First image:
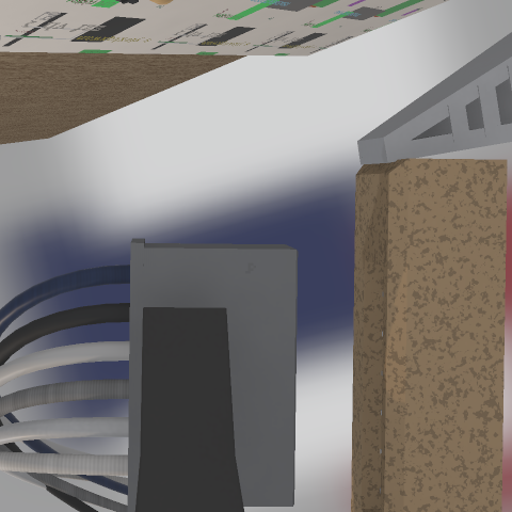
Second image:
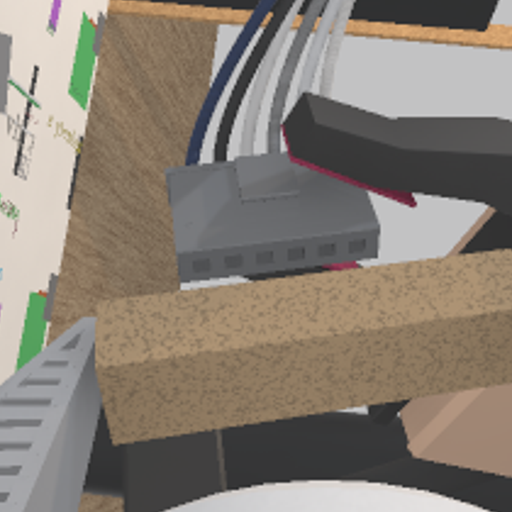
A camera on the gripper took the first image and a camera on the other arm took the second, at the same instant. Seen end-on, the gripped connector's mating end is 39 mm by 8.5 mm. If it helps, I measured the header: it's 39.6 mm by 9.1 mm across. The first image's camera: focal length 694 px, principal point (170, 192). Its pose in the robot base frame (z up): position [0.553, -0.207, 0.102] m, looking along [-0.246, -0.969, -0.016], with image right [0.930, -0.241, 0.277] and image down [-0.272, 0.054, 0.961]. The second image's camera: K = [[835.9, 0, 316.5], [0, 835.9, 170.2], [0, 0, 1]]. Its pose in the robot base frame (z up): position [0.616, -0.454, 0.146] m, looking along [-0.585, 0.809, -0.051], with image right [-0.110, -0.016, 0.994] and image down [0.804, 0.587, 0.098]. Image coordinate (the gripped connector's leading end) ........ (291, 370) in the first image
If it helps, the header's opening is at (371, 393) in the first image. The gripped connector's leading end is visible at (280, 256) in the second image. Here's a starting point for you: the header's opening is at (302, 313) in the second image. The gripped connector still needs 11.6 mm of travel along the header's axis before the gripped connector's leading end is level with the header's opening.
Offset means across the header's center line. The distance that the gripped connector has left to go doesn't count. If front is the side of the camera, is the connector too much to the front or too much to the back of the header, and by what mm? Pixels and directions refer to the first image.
Too much to the back, 3.2 mm.

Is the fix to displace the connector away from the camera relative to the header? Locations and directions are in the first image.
No

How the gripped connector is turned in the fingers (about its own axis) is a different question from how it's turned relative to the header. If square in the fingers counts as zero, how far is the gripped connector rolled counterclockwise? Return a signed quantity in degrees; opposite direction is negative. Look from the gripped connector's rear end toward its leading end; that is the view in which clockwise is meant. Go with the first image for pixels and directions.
-31
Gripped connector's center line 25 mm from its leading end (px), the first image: (131, 369)
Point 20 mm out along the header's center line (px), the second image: (285, 239)
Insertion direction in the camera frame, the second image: [0.19, 0.61, -0.77]
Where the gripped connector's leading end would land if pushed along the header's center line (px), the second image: (290, 300)
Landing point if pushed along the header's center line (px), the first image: (364, 371)
